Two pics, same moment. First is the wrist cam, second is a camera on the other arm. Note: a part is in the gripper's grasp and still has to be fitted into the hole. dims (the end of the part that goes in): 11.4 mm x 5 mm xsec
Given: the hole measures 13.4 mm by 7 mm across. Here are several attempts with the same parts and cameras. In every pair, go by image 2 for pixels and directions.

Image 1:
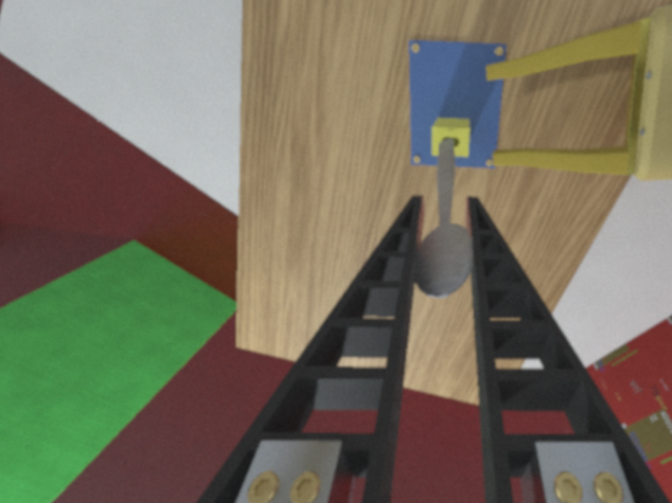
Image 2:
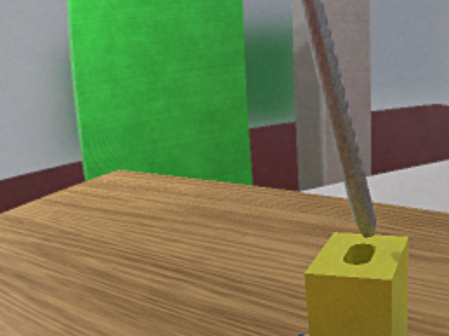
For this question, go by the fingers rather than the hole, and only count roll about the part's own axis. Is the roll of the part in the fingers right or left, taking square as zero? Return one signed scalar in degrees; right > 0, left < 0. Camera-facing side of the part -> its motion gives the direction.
22
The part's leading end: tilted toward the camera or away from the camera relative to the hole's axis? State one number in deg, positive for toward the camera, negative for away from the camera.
0
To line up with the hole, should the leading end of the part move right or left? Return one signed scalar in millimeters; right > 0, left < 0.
-2.1
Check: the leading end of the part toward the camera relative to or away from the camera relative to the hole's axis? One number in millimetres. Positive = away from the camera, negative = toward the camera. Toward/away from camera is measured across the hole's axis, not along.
2.3
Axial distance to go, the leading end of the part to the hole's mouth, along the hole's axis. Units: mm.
4.7 mm

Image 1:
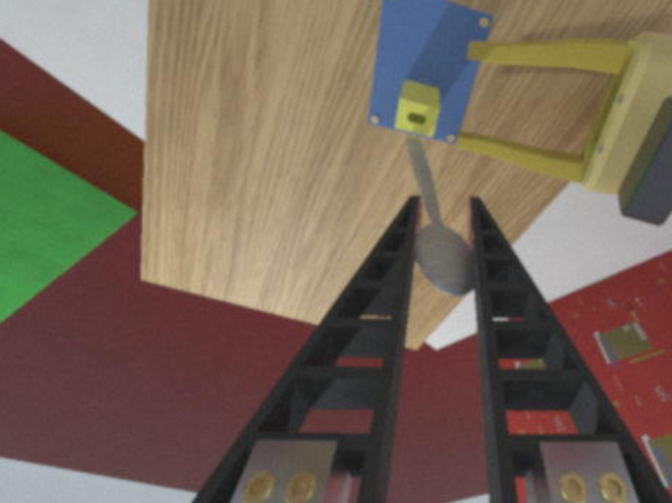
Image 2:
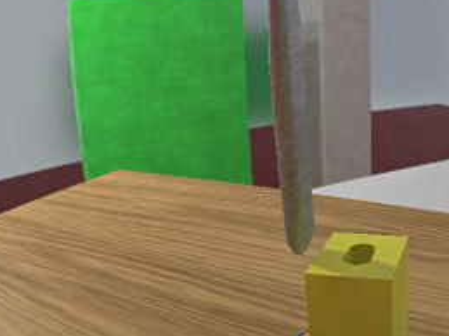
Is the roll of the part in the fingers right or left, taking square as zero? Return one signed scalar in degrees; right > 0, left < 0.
-17
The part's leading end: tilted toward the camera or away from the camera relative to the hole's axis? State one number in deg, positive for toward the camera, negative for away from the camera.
-9
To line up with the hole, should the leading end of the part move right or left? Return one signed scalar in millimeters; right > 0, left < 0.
14.6
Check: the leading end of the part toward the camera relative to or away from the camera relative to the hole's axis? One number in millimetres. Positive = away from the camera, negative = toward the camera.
4.0
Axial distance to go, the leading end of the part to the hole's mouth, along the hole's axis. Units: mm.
0.9 mm
